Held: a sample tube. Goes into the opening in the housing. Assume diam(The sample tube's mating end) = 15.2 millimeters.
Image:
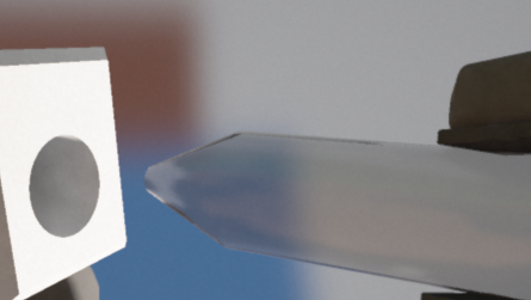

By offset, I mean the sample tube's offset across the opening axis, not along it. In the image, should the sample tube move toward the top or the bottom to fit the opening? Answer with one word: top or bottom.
bottom

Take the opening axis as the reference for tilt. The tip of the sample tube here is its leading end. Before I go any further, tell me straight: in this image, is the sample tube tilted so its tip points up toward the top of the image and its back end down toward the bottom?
Yes

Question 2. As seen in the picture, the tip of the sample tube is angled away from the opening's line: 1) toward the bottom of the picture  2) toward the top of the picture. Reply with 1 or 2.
2

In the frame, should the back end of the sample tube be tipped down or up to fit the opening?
up

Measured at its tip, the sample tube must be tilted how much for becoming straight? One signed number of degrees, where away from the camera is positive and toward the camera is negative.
-2°

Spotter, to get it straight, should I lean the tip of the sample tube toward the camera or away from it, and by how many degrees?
Toward the camera, 2°
